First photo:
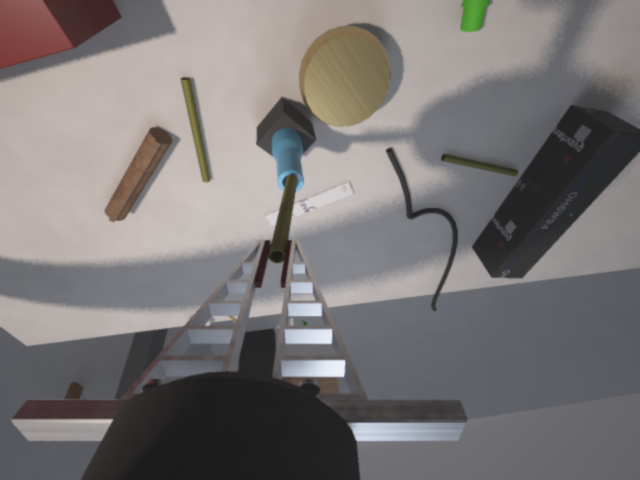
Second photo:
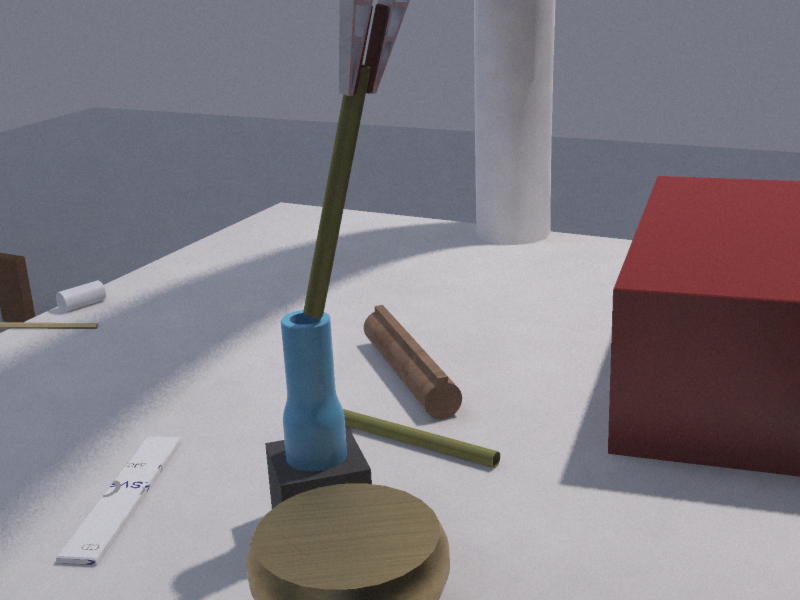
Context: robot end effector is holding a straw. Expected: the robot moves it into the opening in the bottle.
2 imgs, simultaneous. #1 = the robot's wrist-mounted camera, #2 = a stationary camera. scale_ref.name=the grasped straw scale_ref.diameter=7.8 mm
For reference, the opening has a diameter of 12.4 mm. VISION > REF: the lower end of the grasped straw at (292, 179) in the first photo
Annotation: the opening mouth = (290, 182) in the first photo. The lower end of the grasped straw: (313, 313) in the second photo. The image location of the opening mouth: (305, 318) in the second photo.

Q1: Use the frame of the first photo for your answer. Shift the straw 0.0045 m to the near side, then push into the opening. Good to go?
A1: Not yet. That move goes the wrong way. Tilt the straw's rear end 7 degrees right and 12 degrees to the far side, pivoting on its tip. Move the straw 0.0045 m to the far side. Then push it straight in.
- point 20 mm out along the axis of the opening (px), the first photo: (292, 198)
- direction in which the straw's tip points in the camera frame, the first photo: [0.00, -0.53, 0.85]
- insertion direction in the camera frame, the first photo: [-0.12, -0.69, 0.71]
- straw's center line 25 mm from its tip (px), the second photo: (324, 252)
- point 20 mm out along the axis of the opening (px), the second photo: (301, 269)
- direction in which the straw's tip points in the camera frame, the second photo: [-0.20, 0.91, 0.35]
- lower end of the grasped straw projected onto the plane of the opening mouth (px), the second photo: (313, 321)
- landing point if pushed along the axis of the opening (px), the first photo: (291, 176)
